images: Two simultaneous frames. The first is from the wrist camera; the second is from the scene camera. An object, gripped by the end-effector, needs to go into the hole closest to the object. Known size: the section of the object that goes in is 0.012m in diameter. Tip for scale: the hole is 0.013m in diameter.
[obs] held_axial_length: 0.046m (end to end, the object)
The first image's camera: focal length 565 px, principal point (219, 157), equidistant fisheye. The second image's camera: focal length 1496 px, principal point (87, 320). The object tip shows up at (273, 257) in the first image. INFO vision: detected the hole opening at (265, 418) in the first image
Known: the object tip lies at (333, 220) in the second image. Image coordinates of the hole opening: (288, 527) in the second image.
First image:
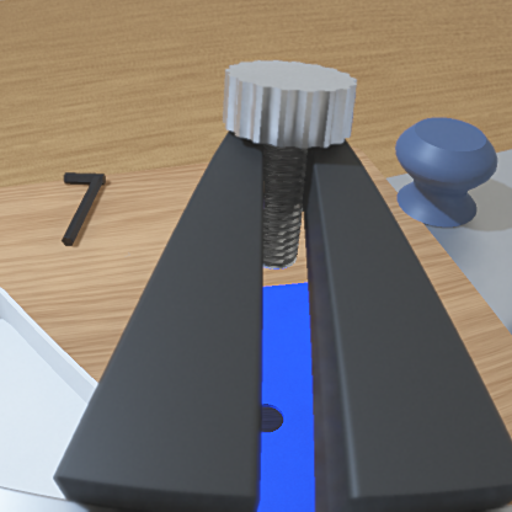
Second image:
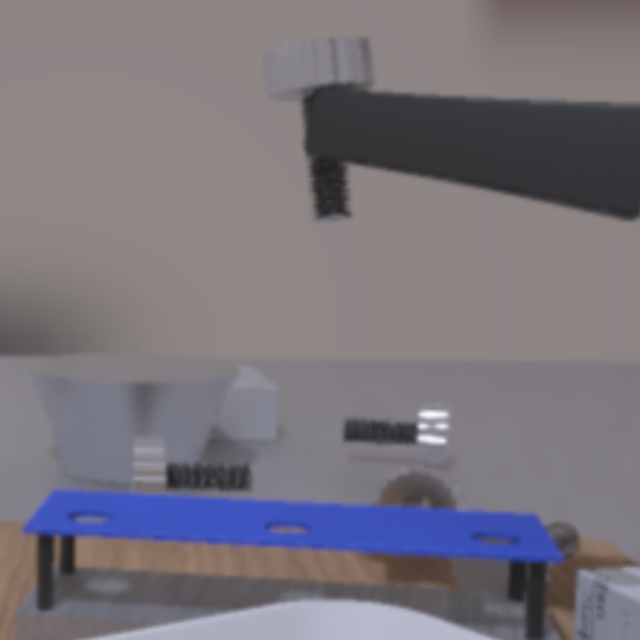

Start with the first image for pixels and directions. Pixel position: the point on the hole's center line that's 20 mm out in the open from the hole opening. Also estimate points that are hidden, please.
(267, 385)
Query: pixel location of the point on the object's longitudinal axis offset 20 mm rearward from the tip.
(281, 183)
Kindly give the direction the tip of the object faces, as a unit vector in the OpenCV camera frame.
[-0.05, 0.93, 0.37]
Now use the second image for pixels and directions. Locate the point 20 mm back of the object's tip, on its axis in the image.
(325, 145)
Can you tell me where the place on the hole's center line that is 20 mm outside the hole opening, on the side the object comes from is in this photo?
(290, 455)
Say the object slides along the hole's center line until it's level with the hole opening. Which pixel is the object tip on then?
(322, 530)
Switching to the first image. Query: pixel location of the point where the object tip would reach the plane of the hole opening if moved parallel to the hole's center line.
(263, 439)
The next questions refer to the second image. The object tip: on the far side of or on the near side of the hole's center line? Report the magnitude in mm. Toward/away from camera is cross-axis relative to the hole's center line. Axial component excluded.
near side, 2.1 mm
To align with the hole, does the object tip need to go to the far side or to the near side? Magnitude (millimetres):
far side, 2.1 mm
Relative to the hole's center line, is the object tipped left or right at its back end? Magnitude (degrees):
left, 8 deg
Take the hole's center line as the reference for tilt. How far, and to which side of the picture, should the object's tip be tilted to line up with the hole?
8° to the left
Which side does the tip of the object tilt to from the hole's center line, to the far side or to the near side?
near side
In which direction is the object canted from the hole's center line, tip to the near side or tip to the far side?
near side
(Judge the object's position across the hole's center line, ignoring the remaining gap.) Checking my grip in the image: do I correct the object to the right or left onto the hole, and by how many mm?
Left, 9.2 mm
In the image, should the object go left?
Yes
